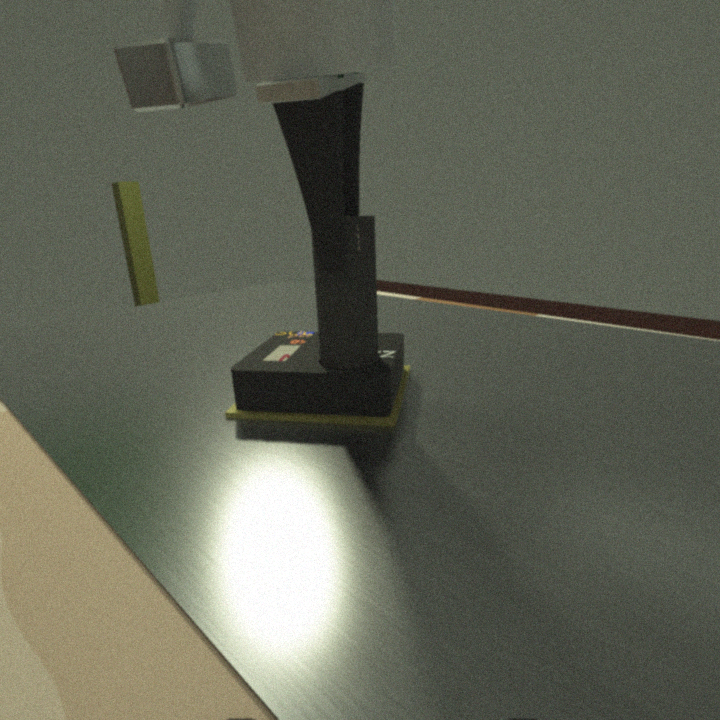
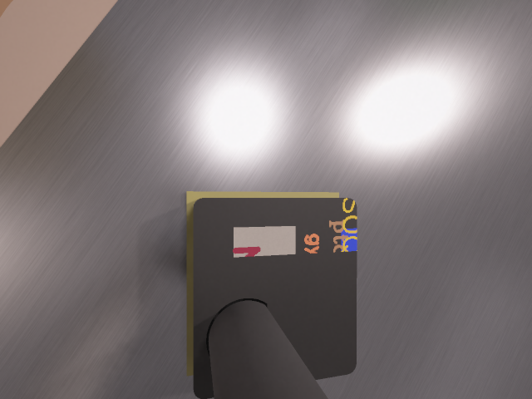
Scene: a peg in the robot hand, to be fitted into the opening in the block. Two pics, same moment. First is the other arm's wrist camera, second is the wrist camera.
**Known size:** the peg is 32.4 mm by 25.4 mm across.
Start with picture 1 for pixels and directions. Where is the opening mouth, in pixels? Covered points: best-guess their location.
(349, 359)
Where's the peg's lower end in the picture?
(349, 359)
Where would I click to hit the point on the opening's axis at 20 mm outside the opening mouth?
(347, 324)
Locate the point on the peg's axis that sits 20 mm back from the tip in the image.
(347, 324)
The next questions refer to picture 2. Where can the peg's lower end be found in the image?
(245, 336)
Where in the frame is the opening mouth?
(245, 336)
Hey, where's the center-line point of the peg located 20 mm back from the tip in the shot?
(254, 361)
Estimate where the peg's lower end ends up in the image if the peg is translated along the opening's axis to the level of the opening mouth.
(245, 336)
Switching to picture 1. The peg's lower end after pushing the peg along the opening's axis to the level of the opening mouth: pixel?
(349, 359)
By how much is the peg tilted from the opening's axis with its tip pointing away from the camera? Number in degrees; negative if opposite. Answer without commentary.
0.0
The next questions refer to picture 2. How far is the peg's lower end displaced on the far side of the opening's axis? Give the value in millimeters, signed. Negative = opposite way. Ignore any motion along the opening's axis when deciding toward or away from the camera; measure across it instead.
0.1
